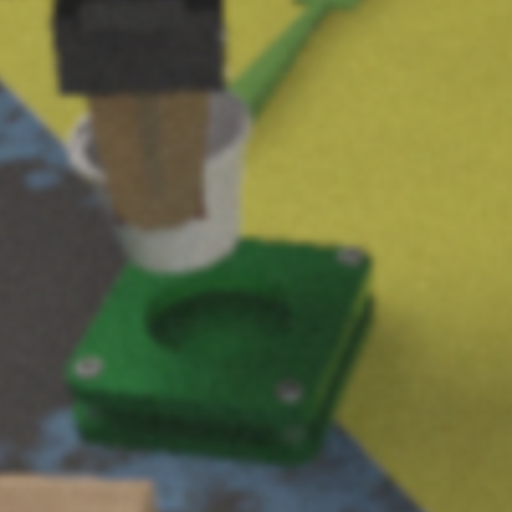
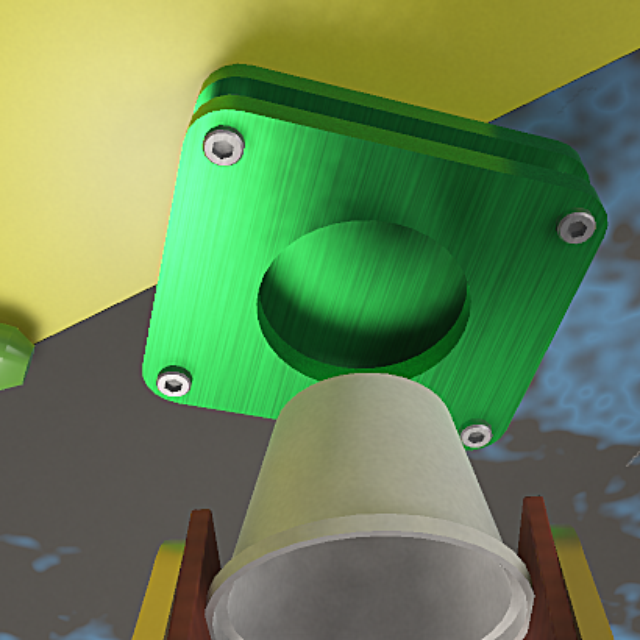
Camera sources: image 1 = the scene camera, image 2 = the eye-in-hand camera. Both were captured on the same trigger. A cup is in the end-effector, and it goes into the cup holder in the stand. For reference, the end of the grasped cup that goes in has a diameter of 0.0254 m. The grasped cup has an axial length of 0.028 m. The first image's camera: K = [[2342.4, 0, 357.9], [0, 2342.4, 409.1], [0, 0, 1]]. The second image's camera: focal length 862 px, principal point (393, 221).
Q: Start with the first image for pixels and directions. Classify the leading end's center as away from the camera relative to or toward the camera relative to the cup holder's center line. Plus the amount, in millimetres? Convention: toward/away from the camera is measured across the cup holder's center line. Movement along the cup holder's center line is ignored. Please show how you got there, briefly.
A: The first image: leading end at (183, 237), cup holder at (219, 313)
The second image: leading end at (363, 432), cup holder at (364, 309)
Let g be the gap along the axis, d the offset away from the first image's camera, and s the offset to the right in the first image
s ≈ -6.0 mm
In the first image it looks 17.4 mm out along the axis: 0.82 g + 0.57 d = 17.4
In the second image it looks -0.7 mm across the axis (right is positive): -1.0 d - 0.07 s = -0.7
Solving: g = 20.4 mm, d = 1.1 mm
Answer: Away, 1.1 mm
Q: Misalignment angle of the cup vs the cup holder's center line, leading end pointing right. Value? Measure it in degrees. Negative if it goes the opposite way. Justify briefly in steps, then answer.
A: Leading end at (183, 237)
10 mm back along its center line: (174, 199)
If it were straight, that would be at (178, 199)
The difference has a component of 4.1 px left
At about 4.63 px/mm, that's 4.1 / 4.63 = 0.9 mm
Its back end leans asin(0.9 / 10) = 5° that way, so its leading end points right
Answer: 5
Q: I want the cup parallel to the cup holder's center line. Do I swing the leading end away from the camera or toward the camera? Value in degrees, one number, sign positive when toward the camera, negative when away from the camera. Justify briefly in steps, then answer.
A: If it were straight, the cup would be seen about 57° from end-on
It's seen about 57° from end-on
Its back end leans 57 - 57 = 0°
Answer: 0
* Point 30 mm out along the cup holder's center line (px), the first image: (206, 200)
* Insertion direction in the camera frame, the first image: [0.05, 0.80, 0.60]
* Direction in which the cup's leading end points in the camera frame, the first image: [0.14, 0.78, 0.61]
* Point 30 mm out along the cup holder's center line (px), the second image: (369, 456)
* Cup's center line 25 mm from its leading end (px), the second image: (370, 601)
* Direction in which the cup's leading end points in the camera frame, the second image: [-0.06, -0.62, 0.78]
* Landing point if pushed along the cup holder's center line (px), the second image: (361, 339)
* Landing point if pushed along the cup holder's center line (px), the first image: (192, 314)
